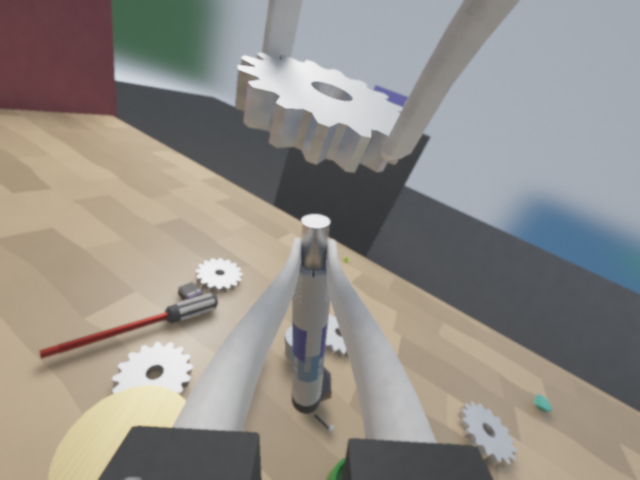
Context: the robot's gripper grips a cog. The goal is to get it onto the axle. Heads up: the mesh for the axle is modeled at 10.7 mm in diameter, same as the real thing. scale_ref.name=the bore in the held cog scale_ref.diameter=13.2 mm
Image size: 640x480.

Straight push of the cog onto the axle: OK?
No. Swing the cog's rear end 15° left and 14° to the far side, pivoting on its leading end. Then push it straight on.
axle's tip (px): (315, 220)
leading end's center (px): (321, 123)
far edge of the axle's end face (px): (316, 215)
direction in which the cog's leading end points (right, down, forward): [-0.29, 0.66, 0.69]
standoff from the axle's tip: 35.0 mm
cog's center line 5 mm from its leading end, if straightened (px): (322, 105)
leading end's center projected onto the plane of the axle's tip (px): (316, 221)
